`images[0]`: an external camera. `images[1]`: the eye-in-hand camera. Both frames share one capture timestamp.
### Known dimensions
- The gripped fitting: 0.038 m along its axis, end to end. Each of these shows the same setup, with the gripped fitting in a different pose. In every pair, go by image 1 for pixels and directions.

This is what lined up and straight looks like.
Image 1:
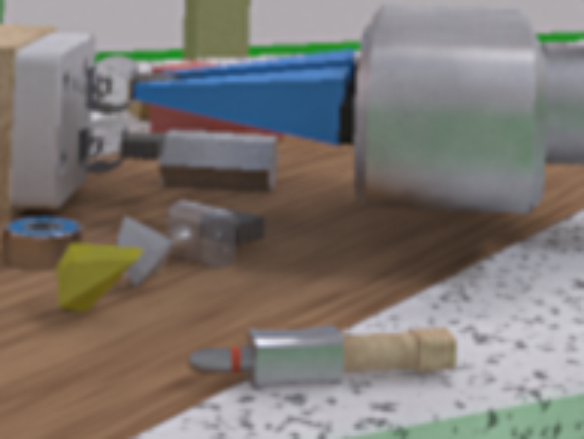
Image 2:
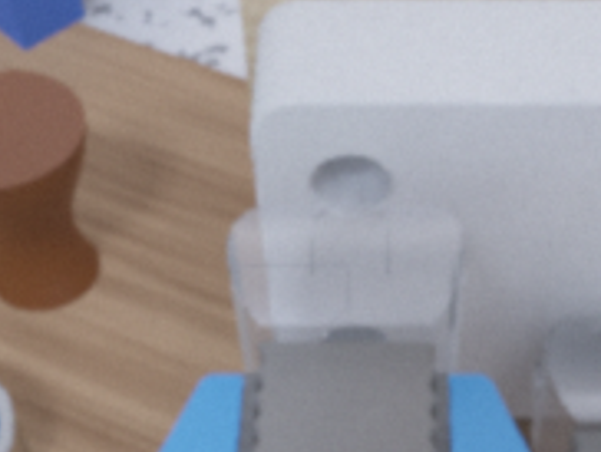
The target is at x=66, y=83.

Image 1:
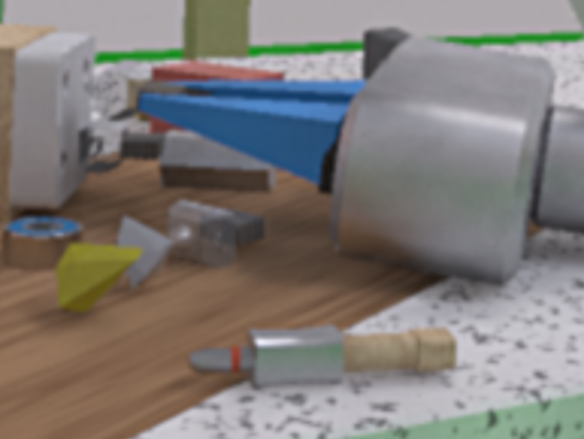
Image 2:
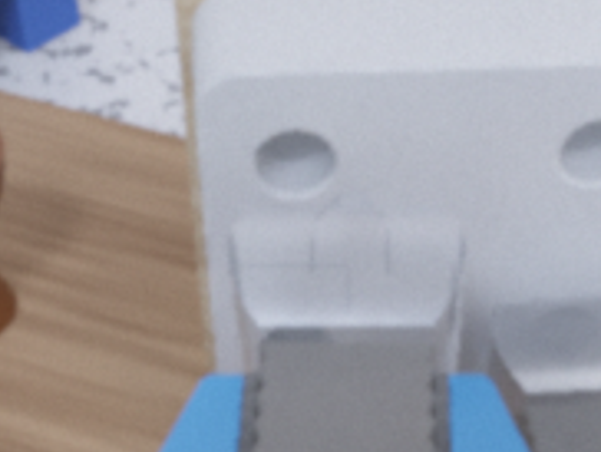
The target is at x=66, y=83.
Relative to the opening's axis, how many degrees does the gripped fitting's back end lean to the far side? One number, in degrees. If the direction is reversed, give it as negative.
-5

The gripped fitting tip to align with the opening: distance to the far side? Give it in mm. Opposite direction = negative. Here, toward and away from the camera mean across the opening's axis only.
-6

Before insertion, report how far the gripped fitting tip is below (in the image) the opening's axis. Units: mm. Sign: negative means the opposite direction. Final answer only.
0

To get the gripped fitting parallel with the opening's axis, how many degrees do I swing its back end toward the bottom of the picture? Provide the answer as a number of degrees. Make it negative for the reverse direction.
-7
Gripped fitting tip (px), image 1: x=85, y=83
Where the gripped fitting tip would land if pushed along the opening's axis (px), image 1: x=69, y=83
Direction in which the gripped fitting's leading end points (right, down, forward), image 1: [-0.98, -0.14, 0.14]
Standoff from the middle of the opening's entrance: 6 mm

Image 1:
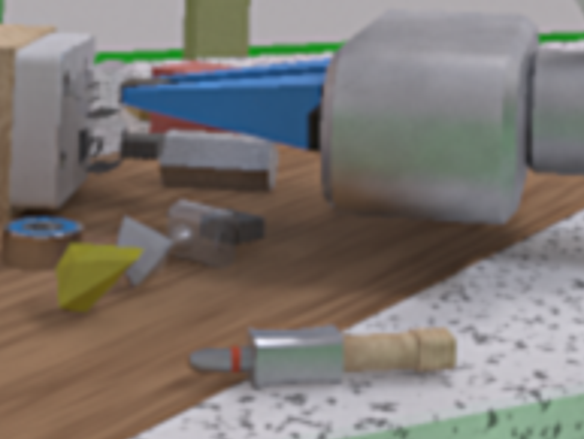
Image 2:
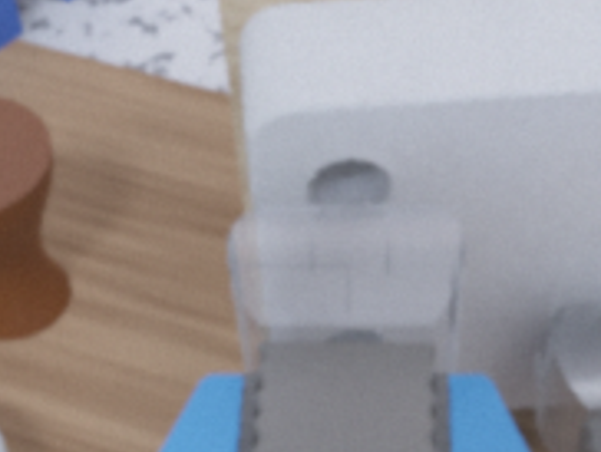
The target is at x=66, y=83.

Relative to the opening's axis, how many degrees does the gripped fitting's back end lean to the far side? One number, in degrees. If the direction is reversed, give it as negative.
-6

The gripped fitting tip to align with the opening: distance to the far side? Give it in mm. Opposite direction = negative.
0

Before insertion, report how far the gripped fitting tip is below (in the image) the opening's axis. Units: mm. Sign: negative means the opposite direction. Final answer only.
+2

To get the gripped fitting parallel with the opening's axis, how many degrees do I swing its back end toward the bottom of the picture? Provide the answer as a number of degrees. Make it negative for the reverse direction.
0
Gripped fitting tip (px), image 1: x=66, y=87
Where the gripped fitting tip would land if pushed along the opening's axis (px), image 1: x=65, y=87
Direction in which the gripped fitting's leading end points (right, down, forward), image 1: [-0.99, -0.02, 0.13]
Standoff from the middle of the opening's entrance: 0 mm

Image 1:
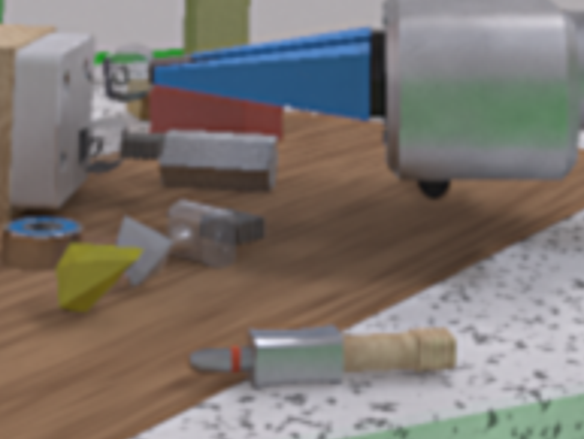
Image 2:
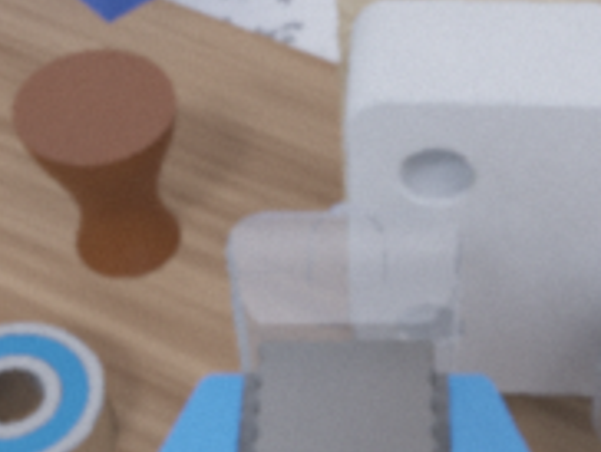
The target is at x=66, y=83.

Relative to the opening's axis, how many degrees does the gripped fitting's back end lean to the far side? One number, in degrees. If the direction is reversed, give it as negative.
+2

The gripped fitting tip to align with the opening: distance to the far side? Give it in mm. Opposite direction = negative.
+11

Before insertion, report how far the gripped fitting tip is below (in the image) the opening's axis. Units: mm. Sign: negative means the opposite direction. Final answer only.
-3

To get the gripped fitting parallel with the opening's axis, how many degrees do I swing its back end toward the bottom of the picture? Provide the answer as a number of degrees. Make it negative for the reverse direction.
+7
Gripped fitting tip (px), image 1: x=89, y=76
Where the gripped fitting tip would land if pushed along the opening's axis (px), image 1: x=60, y=74
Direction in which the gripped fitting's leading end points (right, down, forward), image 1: [-1.00, 0.07, -0.02]
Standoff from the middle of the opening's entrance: 11 mm

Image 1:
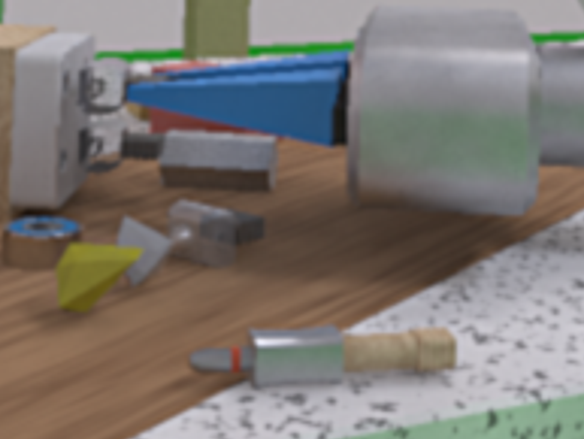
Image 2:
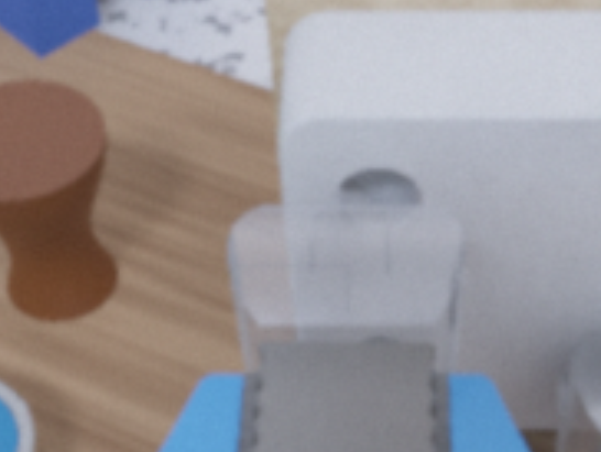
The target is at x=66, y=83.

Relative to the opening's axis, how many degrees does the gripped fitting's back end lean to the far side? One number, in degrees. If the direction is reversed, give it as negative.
0

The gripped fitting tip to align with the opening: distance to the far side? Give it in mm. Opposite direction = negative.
+3

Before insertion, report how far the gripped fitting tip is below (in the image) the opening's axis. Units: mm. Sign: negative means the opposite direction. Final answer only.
+1

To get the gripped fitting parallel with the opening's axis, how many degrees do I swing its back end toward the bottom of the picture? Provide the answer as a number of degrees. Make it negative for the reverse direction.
0
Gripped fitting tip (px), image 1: x=65, y=84
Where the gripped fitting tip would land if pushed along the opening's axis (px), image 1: x=64, y=84
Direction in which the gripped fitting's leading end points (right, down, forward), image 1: [-1.00, -0.03, 0.03]
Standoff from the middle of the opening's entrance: 1 mm

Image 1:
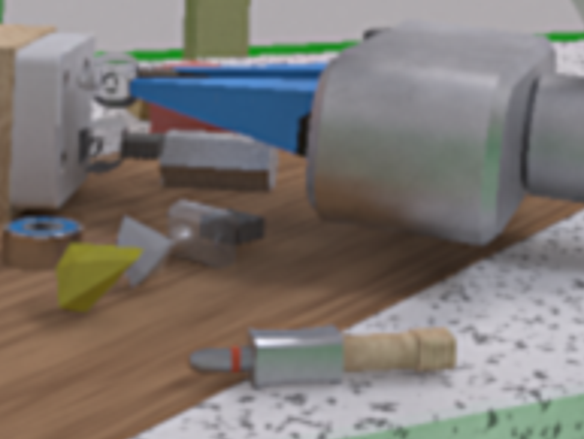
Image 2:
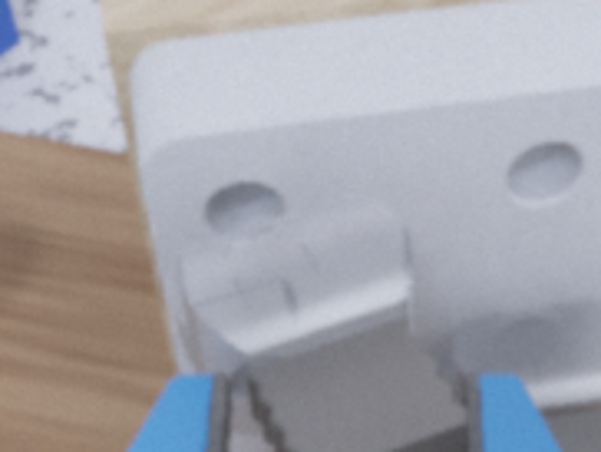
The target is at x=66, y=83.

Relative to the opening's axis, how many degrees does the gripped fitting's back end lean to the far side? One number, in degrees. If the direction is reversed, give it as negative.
+14

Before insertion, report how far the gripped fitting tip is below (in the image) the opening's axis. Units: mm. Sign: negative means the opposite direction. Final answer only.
-1

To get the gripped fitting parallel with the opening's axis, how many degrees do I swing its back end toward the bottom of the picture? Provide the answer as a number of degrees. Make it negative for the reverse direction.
+2
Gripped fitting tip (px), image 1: x=76, y=79
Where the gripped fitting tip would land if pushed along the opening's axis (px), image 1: x=66, y=79
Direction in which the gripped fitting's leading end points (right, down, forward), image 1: [-0.98, -0.05, -0.22]
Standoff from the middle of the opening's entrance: 4 mm
